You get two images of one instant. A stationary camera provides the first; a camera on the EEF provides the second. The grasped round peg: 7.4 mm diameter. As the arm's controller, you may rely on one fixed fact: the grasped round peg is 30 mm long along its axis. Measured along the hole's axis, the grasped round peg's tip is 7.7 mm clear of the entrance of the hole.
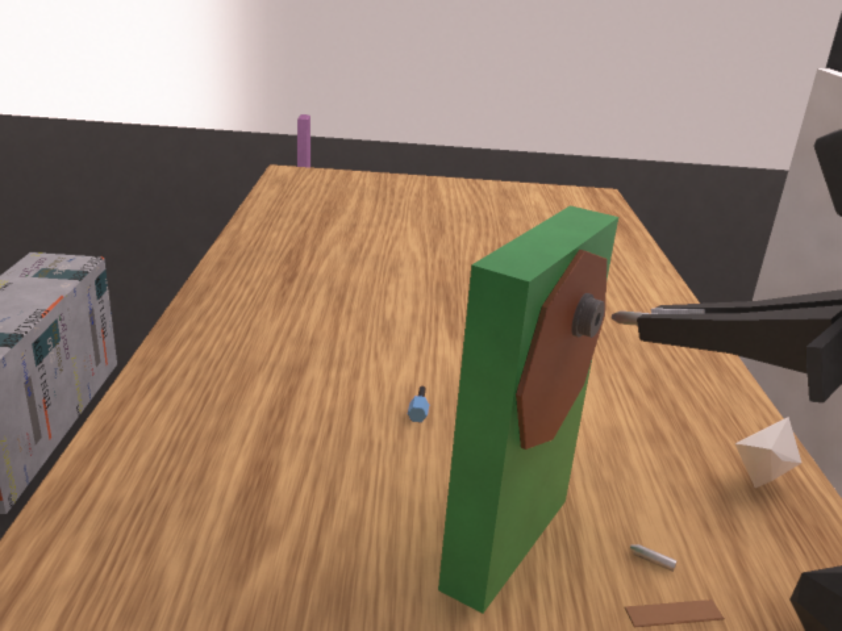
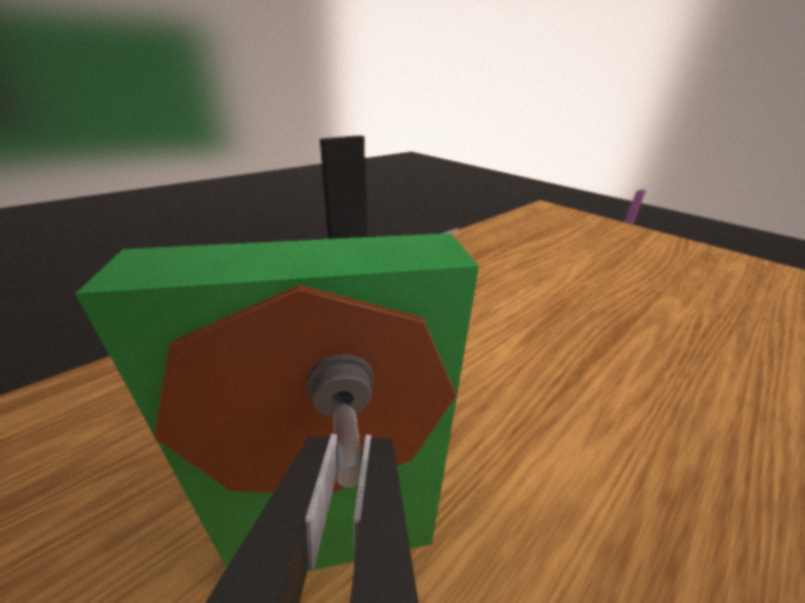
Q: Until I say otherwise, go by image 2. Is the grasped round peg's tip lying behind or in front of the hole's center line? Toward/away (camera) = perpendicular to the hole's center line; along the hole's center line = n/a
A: in front
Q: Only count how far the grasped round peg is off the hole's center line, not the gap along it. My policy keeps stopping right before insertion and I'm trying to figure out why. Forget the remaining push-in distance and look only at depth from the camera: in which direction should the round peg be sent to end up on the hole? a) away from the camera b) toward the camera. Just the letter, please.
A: a
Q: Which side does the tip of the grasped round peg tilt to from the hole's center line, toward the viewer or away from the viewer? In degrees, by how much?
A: away, 12 deg
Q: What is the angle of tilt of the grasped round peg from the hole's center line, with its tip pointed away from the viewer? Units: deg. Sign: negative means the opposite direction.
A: +12
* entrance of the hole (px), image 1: [597, 319]
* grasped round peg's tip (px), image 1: [612, 316]
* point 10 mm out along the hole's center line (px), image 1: [614, 324]
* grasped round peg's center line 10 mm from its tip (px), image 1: [629, 318]
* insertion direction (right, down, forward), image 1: [-0.85, -0.29, 0.45]
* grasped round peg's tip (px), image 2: [343, 407]
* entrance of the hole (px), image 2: [342, 399]
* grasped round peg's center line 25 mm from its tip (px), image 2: [349, 463]
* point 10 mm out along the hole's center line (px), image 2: [344, 421]
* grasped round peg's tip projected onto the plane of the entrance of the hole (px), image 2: [342, 390]
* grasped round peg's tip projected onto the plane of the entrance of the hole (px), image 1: [598, 312]
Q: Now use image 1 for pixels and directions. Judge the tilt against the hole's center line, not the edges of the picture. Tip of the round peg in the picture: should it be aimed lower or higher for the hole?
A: higher
